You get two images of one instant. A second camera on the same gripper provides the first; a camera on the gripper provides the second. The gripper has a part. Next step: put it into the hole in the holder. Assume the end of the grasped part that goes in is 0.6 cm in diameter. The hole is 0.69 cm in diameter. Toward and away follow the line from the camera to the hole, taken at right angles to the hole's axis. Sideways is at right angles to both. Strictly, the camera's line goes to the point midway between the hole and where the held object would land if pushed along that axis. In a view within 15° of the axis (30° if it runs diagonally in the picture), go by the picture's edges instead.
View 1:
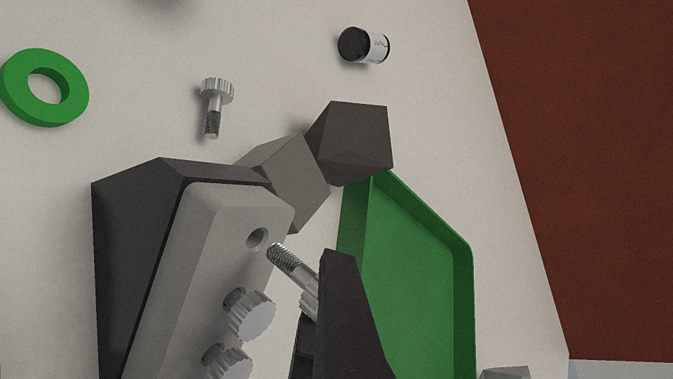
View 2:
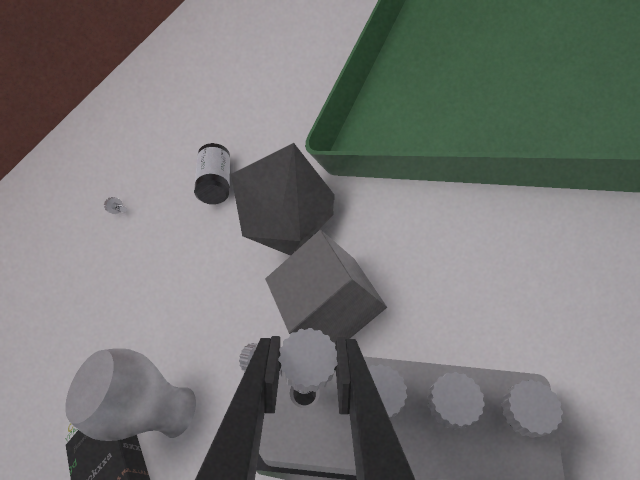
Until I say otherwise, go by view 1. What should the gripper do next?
Shift the part 0.6 mm toward the bottom of the picture and 0.8 mm toward the viewer. Then slide it straight in.
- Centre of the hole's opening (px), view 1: x=257, y=240
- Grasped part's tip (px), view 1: x=272, y=249
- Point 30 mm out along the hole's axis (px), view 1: x=328, y=296
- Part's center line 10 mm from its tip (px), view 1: x=295, y=269
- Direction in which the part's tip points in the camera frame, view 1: [-0.71, -0.47, 0.52]
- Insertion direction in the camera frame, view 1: [-0.72, -0.43, 0.54]
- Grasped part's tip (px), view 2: x=304, y=383
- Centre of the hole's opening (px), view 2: x=304, y=392
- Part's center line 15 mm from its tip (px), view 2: x=306, y=368
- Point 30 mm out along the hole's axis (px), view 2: x=304, y=362
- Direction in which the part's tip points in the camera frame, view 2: [-0.07, 0.52, 0.85]
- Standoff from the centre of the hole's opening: 6.1 mm
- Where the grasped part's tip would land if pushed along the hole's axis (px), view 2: x=304, y=389
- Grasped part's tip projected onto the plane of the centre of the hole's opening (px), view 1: x=259, y=239
